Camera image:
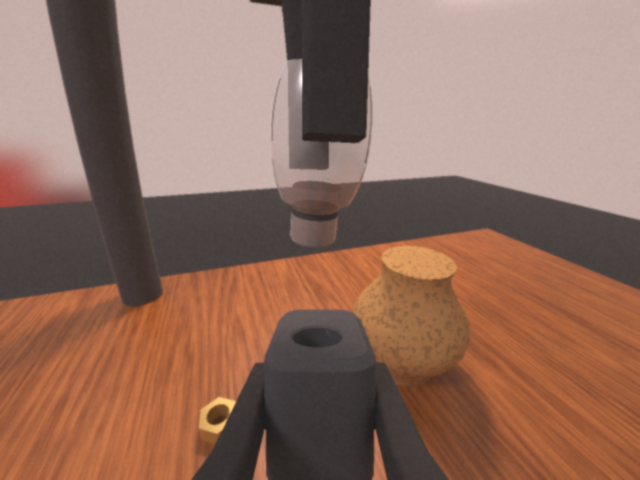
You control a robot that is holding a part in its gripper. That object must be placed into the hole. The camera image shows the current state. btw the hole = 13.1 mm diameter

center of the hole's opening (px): [317, 335]
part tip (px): [312, 237]
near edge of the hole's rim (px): [317, 346]
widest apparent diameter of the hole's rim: 50 px
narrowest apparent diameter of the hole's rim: 20 px
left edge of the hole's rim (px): [292, 335]
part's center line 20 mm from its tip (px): [319, 157]
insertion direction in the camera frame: [0.00, 1.00, 0.08]
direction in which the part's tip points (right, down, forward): [-0.08, 0.91, 0.41]
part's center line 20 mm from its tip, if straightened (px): [312, 158]
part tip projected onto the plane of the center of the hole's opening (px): [313, 335]
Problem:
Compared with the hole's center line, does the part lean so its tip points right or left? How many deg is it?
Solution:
left, 4°
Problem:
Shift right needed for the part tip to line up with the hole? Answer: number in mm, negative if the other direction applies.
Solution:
1.2
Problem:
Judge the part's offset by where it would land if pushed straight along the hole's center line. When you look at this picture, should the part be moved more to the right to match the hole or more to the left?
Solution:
right
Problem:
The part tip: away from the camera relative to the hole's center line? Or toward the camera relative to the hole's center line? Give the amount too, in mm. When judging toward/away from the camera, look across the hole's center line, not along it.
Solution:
toward, 0.1 mm
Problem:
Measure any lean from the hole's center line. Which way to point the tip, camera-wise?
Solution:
Toward the camera.
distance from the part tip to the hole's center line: 1.2 mm
